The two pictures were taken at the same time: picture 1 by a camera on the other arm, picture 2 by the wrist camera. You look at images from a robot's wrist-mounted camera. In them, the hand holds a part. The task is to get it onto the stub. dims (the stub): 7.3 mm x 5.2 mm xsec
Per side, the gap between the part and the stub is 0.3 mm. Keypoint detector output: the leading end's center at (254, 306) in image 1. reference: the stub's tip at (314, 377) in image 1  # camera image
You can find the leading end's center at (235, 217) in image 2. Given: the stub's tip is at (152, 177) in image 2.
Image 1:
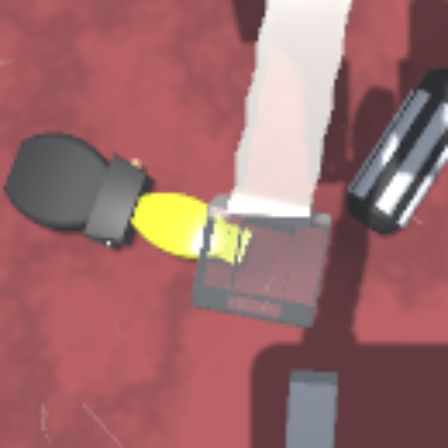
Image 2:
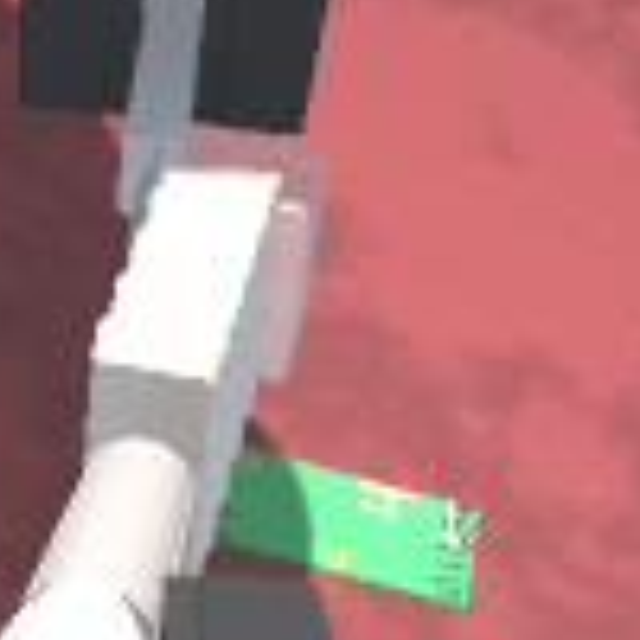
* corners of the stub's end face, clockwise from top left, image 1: (291, 369), (337, 372), (337, 385), (289, 382)
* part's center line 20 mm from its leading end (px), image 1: (289, 121)
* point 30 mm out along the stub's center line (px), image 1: (332, 101)
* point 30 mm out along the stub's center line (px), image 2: (119, 399)
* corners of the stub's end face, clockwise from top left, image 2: (123, 135), (188, 142), (180, 219), (116, 212)
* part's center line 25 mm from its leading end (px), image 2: (173, 394)
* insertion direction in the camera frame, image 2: [0.08, -0.54, 0.84]
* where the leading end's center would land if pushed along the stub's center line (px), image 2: (239, 165)
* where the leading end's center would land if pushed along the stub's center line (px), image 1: (250, 376)
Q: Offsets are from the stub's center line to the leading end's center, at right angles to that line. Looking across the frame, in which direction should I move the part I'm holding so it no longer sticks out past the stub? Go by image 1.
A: To the right.
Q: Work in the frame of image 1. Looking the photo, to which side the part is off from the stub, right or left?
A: Left
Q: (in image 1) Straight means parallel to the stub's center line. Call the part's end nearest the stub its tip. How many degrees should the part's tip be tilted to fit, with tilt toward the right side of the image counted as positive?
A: 7°
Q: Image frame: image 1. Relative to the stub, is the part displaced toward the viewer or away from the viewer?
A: Toward the viewer
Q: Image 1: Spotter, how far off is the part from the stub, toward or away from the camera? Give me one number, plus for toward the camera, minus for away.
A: +1.8 mm
